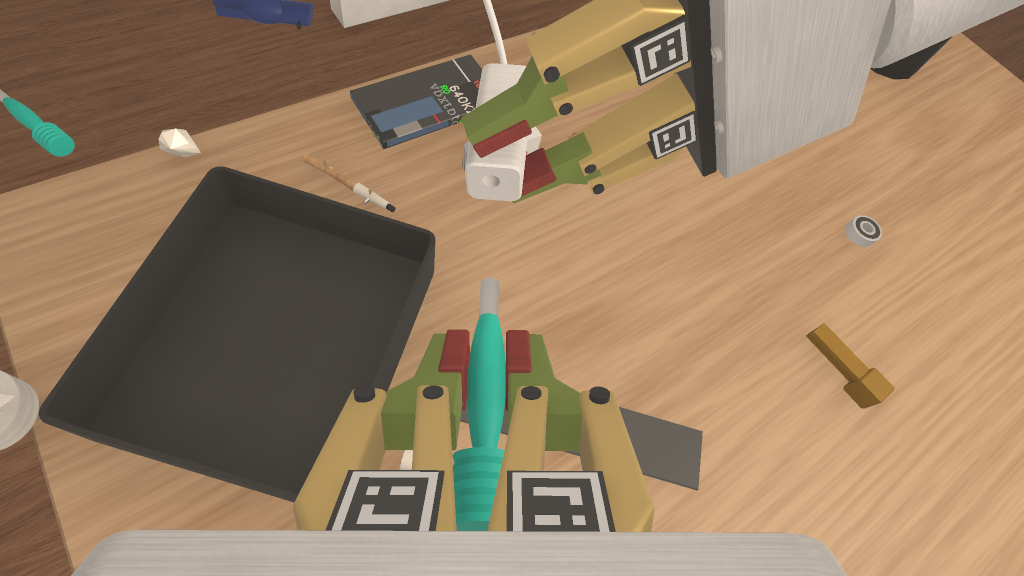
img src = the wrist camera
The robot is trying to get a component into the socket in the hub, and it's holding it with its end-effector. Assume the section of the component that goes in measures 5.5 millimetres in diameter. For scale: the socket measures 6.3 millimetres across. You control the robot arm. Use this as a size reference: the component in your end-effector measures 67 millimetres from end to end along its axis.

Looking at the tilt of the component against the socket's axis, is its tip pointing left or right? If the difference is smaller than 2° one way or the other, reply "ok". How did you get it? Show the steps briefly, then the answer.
Tip at (489, 282)
50 mm back along its center line: (484, 450)
If it were straight, that would be at (467, 453)
The difference has a component of 15.8 px right
At about 4.0 px/mm, that's 15.8 / 4.0 = 4.0 mm
Its rear end leans asin(4.0 / 50) = 5° that way, so its tip points left
=> left
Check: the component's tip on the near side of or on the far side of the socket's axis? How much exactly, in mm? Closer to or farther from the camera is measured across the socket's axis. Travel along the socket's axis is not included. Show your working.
Tip at (489, 282), socket at (491, 181)
Gap along the axis ≈ 44.0 mm
Pushed straight in, it lands at (504, 169)
Its miss has a component of 13.4 px to the near side
Scale that way ≈ 1.92 px/mm
Offset = 13.4 / 1.92 = 7.0 mm
=> 7.0 mm to the near side
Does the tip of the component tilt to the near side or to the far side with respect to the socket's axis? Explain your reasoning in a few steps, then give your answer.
Tip at (489, 282)
50 mm back along its center line: (484, 450)
If it were straight, that would be at (467, 453)
The difference has a component of 3.9 px to the near side
At about 0.83 px/mm, that's 3.9 / 0.83 = 4.7 mm
Its rear end leans asin(4.7 / 50) = 5° that way, so its tip points to the far side
=> far side
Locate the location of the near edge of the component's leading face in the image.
(490, 277)
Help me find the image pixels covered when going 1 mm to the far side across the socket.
1.9
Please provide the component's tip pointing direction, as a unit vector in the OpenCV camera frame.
[0.00, -0.83, 0.55]
